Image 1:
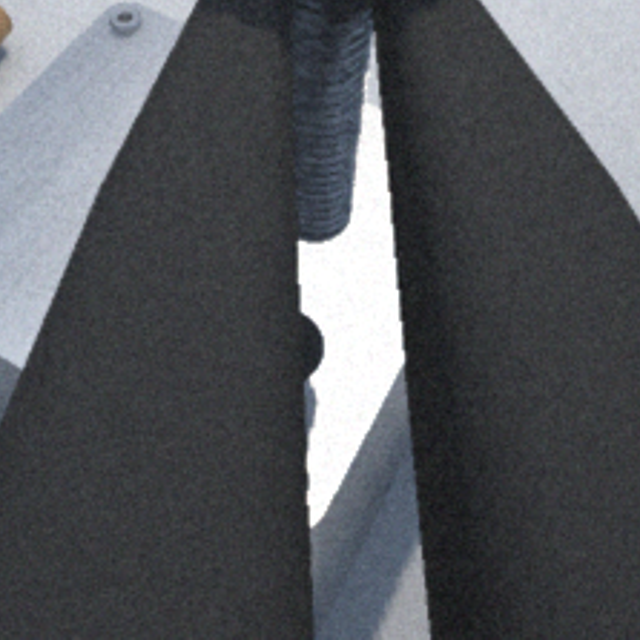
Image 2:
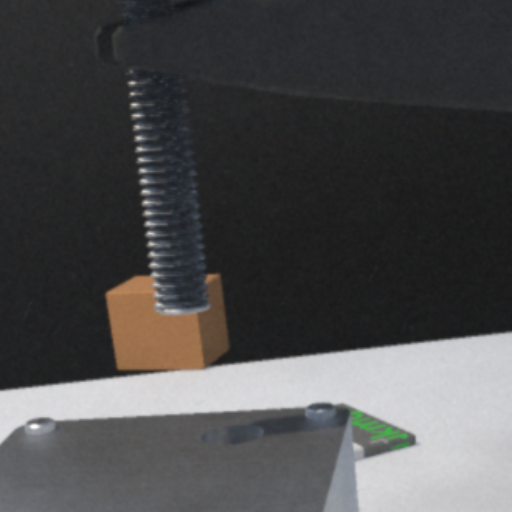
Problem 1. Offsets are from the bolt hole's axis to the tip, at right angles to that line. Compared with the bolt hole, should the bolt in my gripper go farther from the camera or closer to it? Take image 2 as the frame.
It should go closer to the camera.

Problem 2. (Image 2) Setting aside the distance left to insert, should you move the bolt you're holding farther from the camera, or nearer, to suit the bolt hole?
Nearer

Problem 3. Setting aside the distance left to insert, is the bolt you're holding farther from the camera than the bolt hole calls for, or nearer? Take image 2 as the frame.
Farther

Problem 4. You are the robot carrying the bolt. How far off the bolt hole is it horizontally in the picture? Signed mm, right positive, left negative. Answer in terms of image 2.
-5.9 mm

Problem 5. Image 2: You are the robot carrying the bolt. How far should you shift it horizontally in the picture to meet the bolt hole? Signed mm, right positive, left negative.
+5.9 mm

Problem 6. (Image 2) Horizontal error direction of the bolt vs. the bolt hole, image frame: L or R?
L
